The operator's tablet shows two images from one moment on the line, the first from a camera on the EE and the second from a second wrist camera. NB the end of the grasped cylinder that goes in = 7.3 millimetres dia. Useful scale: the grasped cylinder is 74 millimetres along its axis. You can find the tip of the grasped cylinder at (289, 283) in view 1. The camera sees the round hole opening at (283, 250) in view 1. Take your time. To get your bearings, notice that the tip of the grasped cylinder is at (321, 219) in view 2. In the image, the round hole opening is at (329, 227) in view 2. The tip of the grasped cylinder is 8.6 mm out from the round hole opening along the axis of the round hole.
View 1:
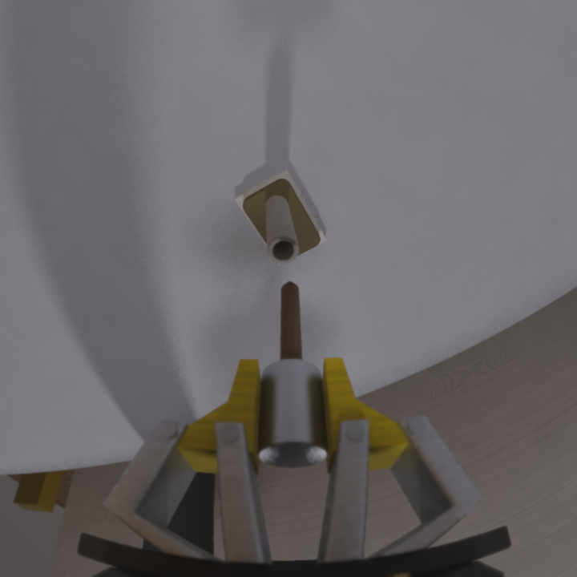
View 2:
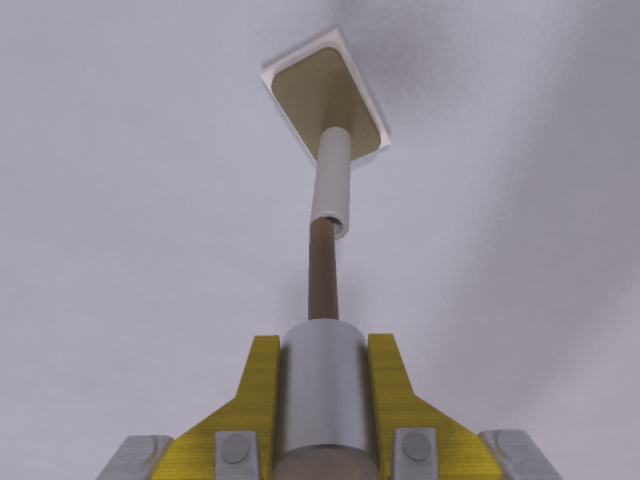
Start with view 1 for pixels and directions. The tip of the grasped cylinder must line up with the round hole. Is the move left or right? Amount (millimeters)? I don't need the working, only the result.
left, 0.7 mm
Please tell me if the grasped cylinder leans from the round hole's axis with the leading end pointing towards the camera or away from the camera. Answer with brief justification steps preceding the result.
Leading end at (289, 283)
50 mm back along its center line: (291, 384)
If it were straight, that would be at (304, 375)
The difference has a component of 7.5 px away from the camera
At about 2.1 px/mm, that's 7.5 / 2.1 = 3.6 mm
Its back end leans asin(3.6 / 50) = 4° that way, so its leading end points towards the camera
Answer: towards
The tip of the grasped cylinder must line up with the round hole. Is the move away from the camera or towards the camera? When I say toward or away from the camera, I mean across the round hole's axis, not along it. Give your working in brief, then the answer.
View 1: leading end at (289, 283), round hole at (283, 250)
View 2: leading end at (321, 219), round hole at (329, 227)
Let g be the gap along the axis, d the offset away from view 1's camera, and s the offset to the right in view 1
s ≈ 0.7 mm
In view 1 it looks 13.7 mm out along the axis: 0.46 g + 0.89 d = 13.7
In view 2 it looks -2.2 mm out along the axis: 0.66 g - 0.74 d + 0.12 s = -2.2
Solving: g = 8.7 mm, d = 10.9 mm
Answer: towards
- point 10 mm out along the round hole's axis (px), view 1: (285, 262)
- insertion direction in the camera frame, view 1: [-0.08, -0.56, 0.83]
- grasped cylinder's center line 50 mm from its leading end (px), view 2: (324, 356)
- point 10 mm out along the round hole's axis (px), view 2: (327, 248)
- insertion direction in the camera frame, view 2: [0.07, -0.68, 0.73]
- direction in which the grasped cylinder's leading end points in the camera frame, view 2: [-0.01, -0.62, 0.78]
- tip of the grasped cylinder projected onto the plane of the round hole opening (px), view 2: (323, 202)
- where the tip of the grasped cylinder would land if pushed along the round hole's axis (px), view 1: (288, 272)
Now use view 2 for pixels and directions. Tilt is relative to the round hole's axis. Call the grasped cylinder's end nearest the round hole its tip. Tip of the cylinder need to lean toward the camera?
Yes
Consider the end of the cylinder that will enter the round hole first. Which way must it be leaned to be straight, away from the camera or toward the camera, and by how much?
Toward the camera, 5°
